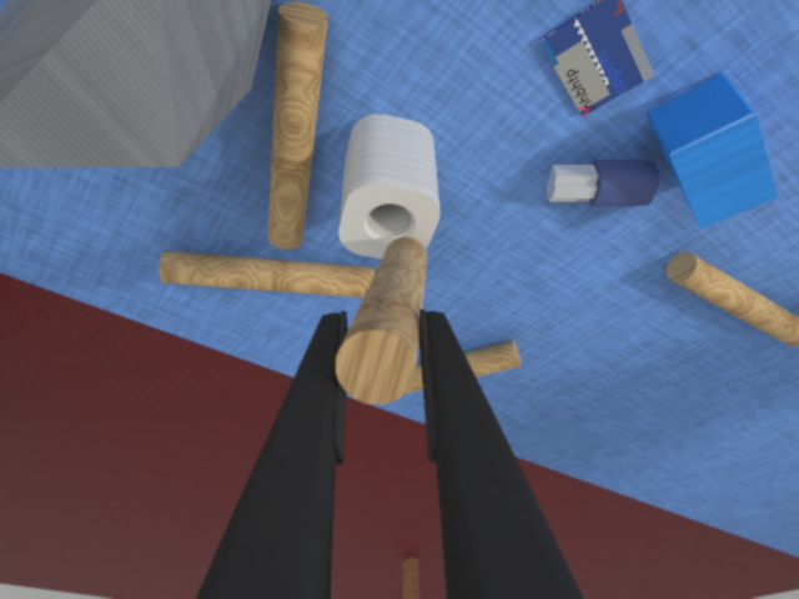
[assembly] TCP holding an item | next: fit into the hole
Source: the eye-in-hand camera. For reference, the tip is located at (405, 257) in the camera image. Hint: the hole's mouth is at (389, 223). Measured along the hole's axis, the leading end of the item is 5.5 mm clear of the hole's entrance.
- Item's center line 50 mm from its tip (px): (393, 302)
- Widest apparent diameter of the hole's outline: 44 px
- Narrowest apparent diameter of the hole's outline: 33 px
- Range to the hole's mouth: 17.8 cm
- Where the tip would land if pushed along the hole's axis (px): (405, 245)
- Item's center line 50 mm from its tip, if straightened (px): (409, 393)
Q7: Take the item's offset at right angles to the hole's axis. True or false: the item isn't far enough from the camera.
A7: False
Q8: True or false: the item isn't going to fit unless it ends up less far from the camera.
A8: True
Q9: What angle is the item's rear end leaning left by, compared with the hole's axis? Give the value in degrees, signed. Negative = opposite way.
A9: 4.3
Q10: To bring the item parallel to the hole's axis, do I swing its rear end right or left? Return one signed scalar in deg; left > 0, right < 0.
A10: -4.3
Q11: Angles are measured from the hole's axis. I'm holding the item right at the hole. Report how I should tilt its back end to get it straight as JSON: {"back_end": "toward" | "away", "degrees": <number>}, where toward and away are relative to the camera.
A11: {"back_end": "away", "degrees": 33.6}
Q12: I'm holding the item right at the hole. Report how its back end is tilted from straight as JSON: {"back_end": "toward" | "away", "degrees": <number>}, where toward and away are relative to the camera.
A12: {"back_end": "toward", "degrees": 33.6}
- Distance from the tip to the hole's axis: 11.1 mm
